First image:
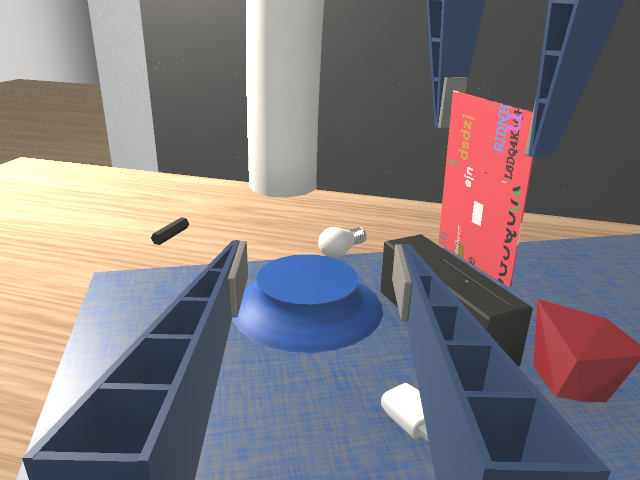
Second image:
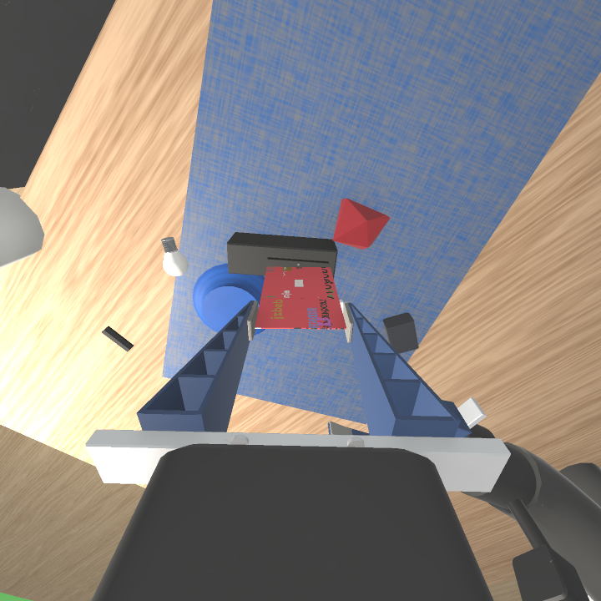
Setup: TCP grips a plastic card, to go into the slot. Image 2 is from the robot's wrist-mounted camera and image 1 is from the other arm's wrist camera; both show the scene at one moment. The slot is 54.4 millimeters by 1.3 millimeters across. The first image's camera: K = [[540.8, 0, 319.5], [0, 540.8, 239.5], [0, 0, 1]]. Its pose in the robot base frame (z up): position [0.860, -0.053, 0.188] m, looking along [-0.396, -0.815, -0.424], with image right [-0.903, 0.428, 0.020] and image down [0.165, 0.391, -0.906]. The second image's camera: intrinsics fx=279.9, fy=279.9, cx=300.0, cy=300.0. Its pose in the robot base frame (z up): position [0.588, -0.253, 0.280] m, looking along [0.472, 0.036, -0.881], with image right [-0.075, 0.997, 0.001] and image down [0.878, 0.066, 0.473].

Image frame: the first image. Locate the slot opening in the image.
(472, 280)
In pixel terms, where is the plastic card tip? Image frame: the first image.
(471, 263)
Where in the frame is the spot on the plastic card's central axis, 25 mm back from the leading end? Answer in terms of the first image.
(477, 221)
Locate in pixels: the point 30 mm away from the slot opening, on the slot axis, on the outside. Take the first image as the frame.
(480, 229)
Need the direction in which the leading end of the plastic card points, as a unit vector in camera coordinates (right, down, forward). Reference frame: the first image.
[0.02, 0.89, 0.46]
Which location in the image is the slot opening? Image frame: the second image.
(298, 260)
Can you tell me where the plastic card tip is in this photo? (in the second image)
(298, 267)
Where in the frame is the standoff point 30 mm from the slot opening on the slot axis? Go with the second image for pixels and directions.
(298, 273)
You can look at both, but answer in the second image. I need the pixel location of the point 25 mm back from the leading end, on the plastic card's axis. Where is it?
(299, 280)
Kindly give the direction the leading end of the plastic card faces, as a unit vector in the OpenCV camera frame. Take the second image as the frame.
[-0.02, -0.52, 0.85]
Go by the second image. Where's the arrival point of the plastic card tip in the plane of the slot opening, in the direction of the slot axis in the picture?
(298, 263)
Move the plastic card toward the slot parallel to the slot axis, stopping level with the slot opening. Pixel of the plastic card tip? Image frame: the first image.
(469, 281)
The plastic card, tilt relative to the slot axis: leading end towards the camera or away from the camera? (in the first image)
away
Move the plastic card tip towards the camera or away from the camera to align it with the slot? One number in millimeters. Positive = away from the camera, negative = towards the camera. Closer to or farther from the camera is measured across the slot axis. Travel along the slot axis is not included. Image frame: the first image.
1.8
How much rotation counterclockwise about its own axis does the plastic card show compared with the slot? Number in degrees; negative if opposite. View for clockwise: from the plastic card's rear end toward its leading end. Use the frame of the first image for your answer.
3
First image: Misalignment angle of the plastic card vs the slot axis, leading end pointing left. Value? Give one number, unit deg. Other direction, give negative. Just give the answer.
-1
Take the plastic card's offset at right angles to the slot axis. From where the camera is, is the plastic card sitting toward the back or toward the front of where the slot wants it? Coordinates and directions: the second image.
back
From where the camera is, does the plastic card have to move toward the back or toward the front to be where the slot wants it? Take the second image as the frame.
front
